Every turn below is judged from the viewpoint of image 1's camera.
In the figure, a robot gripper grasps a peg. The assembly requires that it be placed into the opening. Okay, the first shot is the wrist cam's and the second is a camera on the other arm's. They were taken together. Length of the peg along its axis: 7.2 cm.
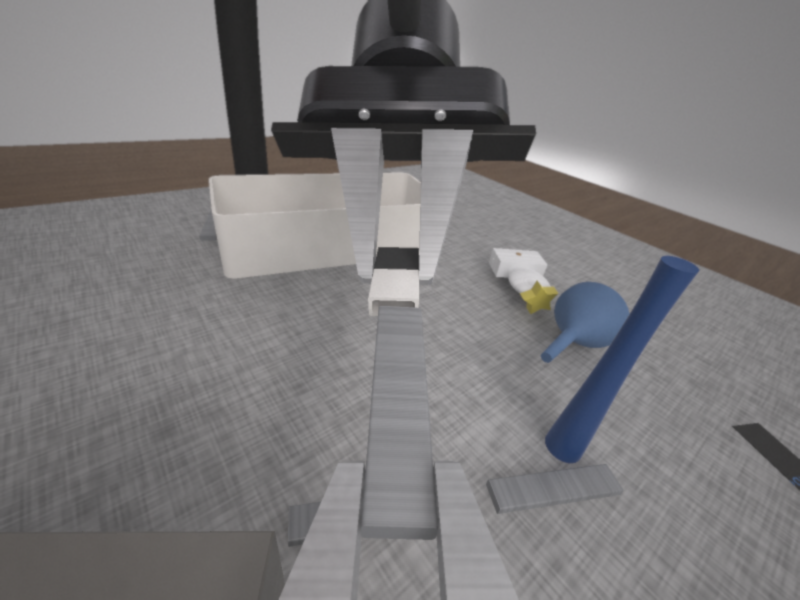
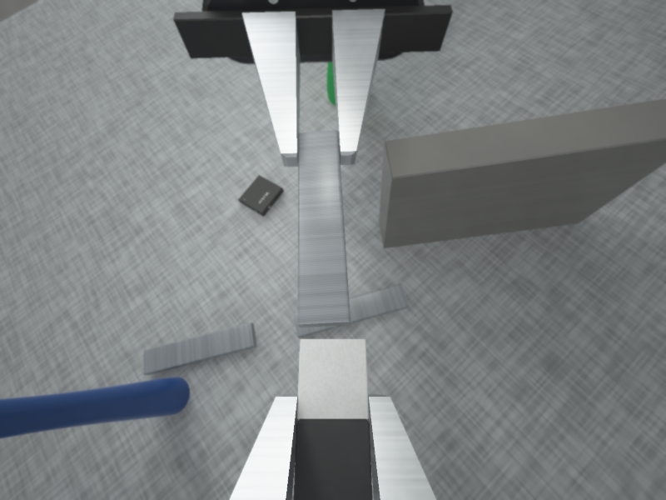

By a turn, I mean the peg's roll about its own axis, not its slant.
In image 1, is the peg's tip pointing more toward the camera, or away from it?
away

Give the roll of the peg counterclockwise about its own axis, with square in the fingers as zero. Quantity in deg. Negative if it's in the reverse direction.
-4

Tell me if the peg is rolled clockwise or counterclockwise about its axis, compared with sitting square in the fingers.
clockwise
